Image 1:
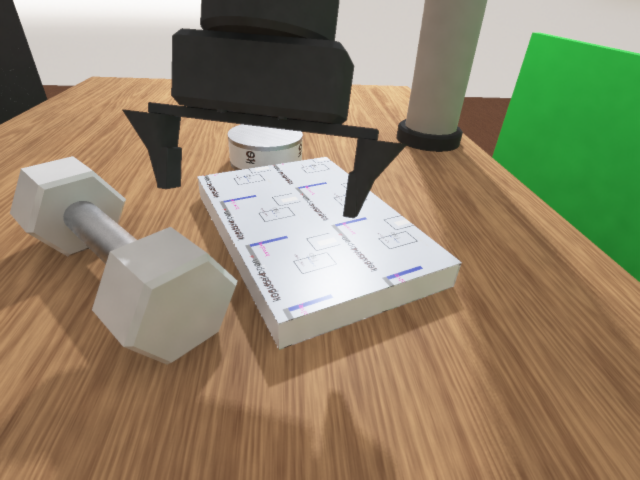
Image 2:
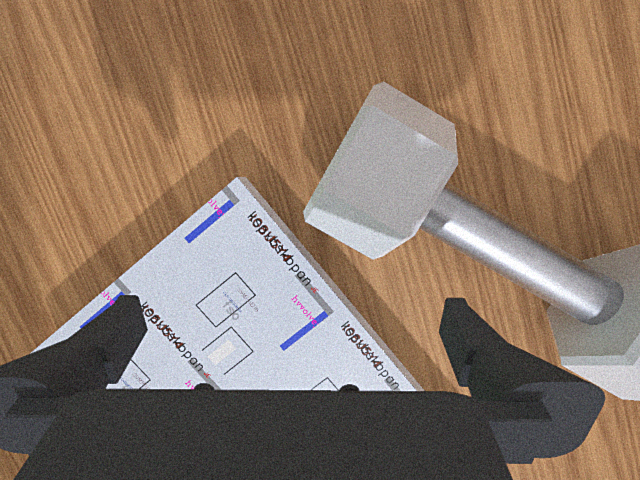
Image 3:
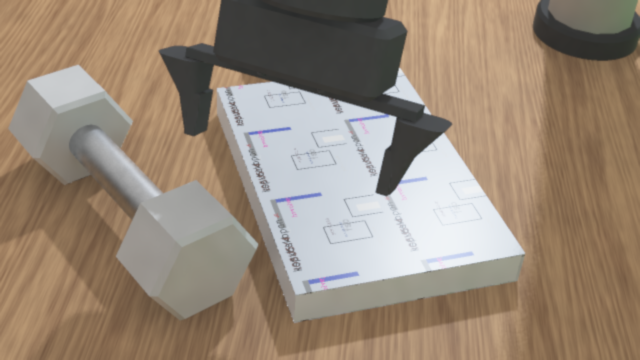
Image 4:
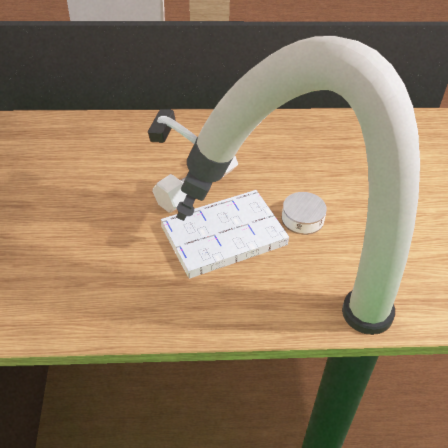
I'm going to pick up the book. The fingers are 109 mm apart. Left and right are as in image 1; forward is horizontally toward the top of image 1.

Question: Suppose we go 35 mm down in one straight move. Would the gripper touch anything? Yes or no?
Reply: No
